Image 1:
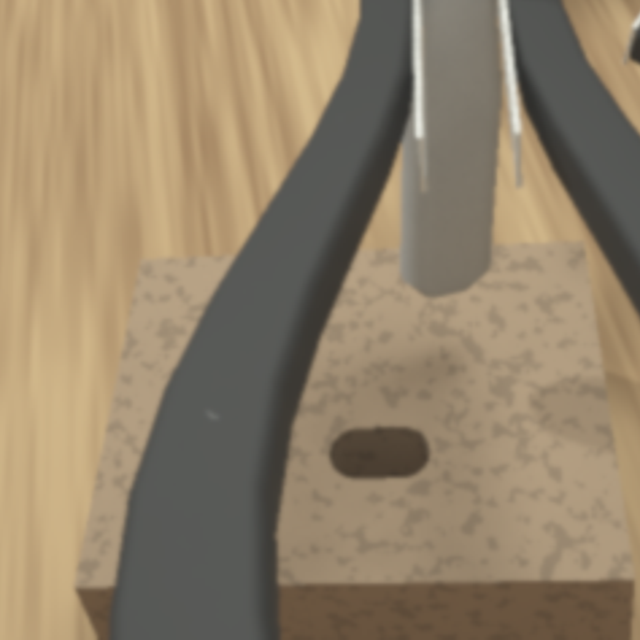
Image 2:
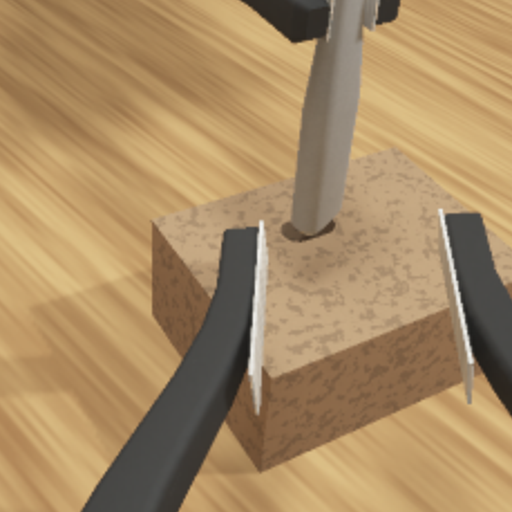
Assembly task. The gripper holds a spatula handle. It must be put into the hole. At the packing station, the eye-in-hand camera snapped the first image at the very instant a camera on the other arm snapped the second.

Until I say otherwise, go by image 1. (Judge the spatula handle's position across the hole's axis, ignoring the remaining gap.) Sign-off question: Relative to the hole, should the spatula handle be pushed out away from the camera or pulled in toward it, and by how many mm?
In toward the camera, 16.9 mm
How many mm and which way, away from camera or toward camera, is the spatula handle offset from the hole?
16.9 mm away from the camera.
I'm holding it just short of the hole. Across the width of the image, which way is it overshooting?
To the right.
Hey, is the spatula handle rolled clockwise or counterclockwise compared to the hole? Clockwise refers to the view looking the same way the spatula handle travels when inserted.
Counterclockwise
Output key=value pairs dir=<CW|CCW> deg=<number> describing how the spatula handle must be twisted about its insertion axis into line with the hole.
dir=CW deg=19
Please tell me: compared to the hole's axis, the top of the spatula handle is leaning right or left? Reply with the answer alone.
Right
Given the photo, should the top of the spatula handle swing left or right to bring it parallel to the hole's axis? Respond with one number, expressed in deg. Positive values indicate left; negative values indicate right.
6
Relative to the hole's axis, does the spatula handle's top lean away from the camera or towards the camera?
Away
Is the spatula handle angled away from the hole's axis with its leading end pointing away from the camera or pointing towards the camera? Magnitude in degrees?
Towards, 5°
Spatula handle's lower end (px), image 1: [444, 284]
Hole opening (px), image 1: [379, 452]
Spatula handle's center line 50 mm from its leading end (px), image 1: [456, 27]
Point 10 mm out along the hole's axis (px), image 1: [374, 416]
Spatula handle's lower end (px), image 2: [314, 223]
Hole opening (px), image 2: [308, 227]
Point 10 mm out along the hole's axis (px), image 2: [312, 198]
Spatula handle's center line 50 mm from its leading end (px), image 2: [337, 54]
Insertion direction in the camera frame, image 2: [-0.07, 0.74, 0.66]
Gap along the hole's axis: 18.9 mm
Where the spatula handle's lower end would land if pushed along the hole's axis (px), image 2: [306, 280]
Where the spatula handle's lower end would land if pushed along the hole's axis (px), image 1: [451, 356]
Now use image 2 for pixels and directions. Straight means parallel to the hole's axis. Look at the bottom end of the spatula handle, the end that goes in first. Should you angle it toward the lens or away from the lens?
toward
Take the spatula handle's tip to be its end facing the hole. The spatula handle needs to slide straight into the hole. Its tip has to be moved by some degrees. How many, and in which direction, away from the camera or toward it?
8 degrees, toward the camera.
